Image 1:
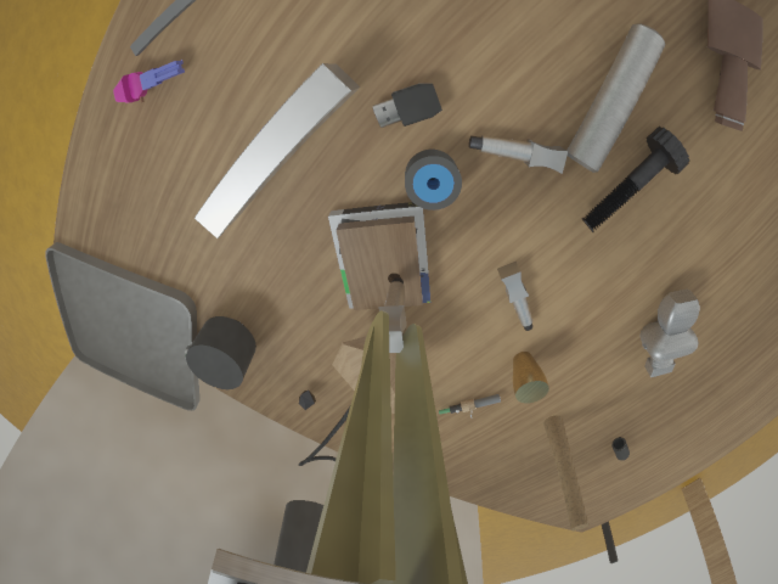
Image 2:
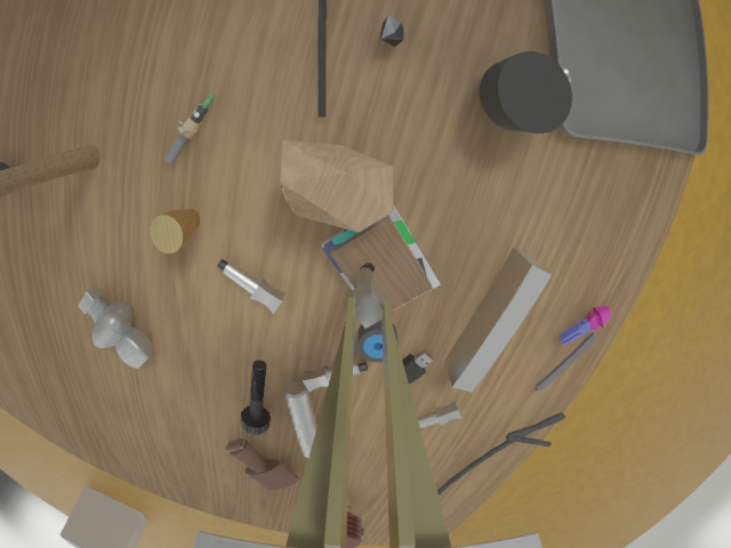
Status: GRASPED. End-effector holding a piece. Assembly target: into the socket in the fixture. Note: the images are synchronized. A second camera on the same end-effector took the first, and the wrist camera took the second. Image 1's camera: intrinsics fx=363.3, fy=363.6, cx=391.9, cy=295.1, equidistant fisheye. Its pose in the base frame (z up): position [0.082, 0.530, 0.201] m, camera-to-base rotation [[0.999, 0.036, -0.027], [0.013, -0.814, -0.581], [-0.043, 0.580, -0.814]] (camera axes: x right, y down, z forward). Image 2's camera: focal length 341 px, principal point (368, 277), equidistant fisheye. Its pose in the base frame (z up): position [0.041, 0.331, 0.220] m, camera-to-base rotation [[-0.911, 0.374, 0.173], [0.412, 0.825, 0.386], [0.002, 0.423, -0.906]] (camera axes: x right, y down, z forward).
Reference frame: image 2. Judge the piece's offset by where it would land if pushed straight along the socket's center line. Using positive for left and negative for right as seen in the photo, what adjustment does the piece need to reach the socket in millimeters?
-2.4 mm
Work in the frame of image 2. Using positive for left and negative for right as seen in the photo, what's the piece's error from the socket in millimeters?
+2.4 mm
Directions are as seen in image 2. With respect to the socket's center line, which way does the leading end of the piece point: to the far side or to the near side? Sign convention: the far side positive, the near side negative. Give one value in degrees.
0
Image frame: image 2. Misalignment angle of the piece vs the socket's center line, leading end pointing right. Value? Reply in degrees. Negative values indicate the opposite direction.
-3
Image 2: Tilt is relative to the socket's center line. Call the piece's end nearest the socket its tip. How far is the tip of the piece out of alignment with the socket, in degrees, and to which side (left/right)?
3 degrees, left
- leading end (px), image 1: (398, 282)
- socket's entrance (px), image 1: (394, 278)
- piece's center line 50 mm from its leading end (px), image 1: (389, 337)
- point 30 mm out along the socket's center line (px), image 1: (392, 309)
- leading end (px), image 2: (364, 270)
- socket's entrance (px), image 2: (368, 268)
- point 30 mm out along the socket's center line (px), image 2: (368, 289)
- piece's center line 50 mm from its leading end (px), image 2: (368, 309)
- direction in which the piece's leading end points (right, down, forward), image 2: [-0.05, -0.42, 0.91]
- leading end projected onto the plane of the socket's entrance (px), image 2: (364, 268)
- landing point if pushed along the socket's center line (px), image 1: (398, 280)
